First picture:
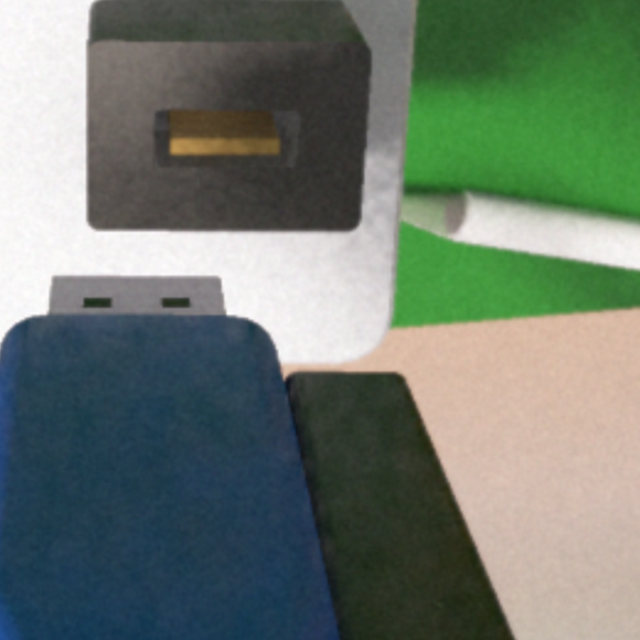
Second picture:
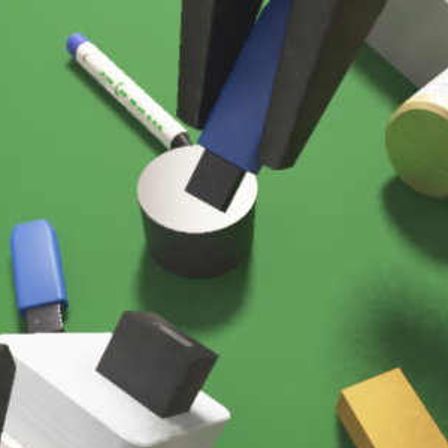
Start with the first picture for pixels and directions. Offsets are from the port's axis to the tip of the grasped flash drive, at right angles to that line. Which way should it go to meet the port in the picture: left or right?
Right
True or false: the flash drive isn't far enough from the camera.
False
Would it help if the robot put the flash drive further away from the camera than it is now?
No
